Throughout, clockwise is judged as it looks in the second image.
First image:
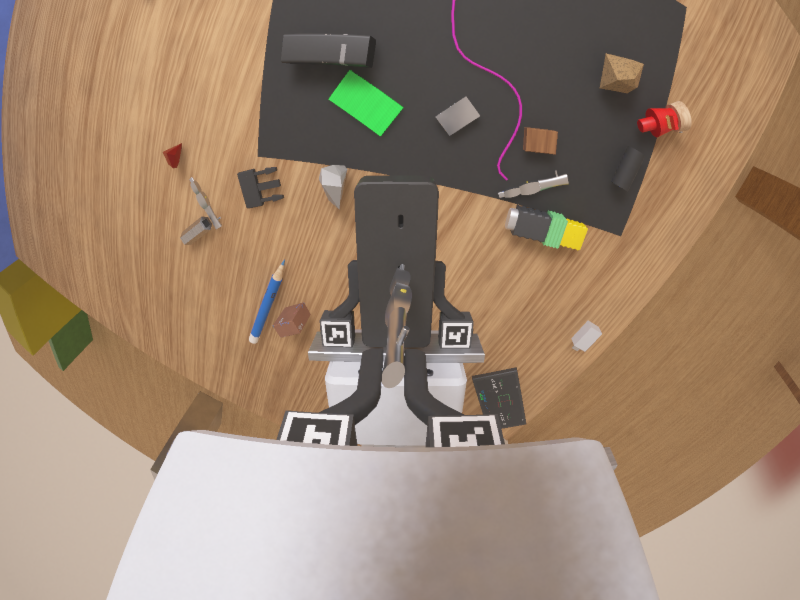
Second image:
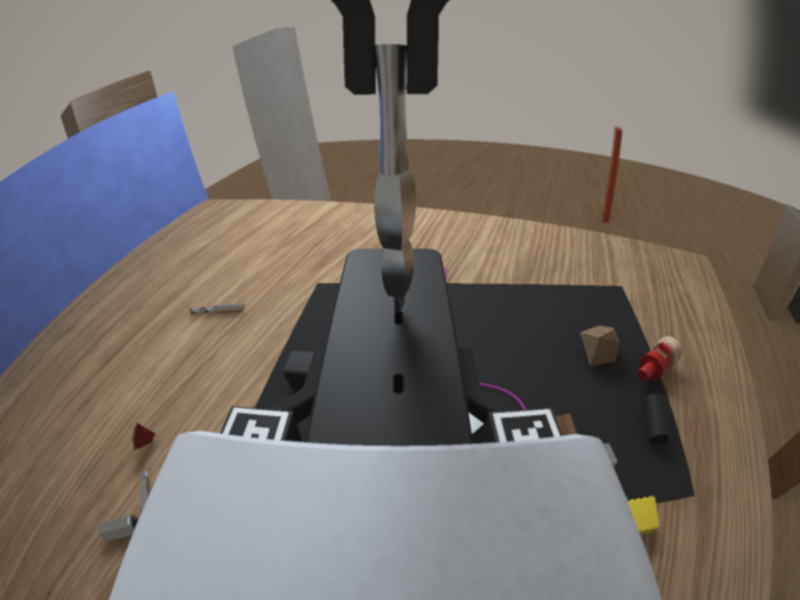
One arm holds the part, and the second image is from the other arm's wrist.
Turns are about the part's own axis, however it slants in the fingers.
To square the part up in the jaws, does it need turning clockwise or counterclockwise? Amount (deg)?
counterclockwise, 19°
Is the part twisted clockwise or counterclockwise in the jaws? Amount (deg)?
clockwise, 19°
